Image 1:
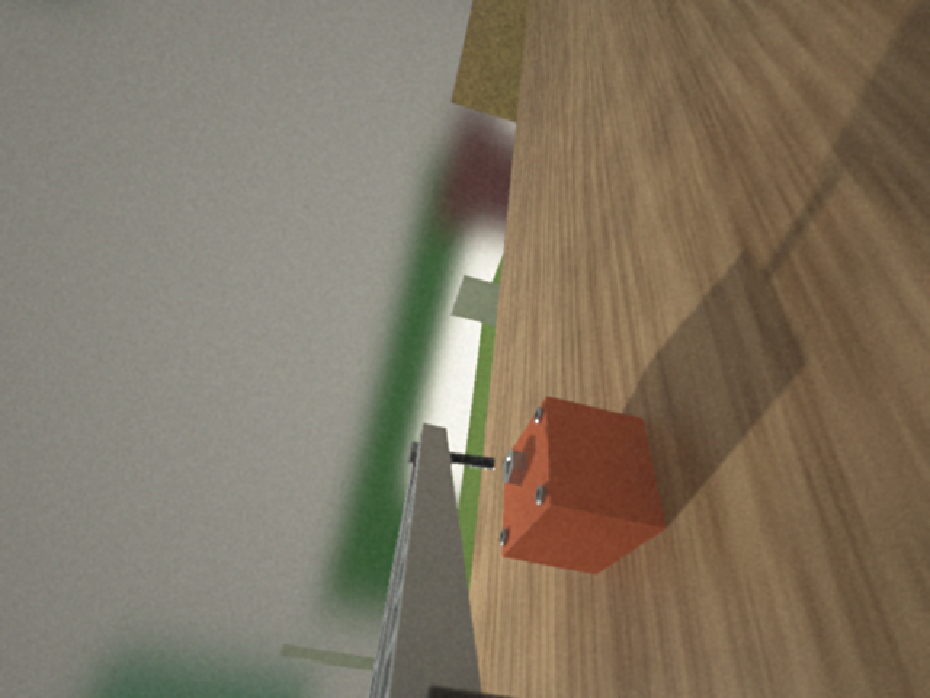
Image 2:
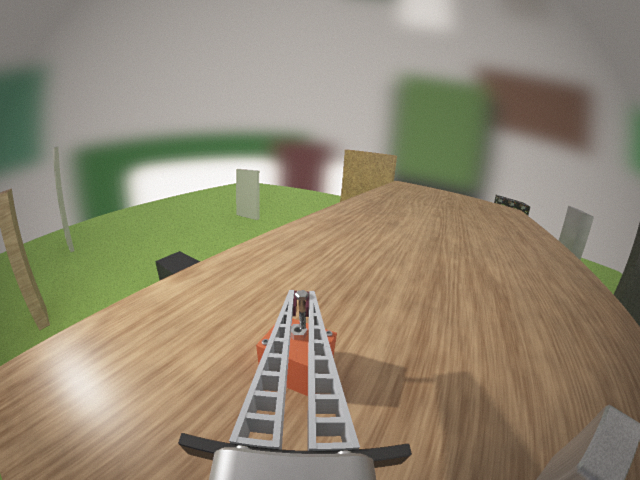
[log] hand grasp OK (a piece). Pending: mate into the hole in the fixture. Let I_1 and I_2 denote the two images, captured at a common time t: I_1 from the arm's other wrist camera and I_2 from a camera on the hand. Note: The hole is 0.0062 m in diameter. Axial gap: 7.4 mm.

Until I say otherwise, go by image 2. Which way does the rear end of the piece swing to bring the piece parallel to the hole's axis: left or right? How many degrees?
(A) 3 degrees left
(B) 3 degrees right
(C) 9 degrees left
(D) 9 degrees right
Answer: B
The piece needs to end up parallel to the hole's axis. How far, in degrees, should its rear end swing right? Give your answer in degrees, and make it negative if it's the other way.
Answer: 3
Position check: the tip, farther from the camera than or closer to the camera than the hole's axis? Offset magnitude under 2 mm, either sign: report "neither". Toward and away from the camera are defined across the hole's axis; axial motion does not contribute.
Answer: Closer
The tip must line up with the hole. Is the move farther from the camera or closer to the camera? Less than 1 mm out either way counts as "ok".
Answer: Farther
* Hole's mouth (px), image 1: [507, 466]
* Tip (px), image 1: [493, 463]
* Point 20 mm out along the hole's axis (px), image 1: [458, 455]
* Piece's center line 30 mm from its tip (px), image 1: [414, 452]
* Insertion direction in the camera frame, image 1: [0.96, 0.24, 0.12]
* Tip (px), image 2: [302, 327]
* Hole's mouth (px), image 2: [298, 329]
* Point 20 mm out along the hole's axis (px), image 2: [298, 309]
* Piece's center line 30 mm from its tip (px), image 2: [301, 295]
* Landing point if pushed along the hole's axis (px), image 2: [302, 334]
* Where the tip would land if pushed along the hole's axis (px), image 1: [512, 467]
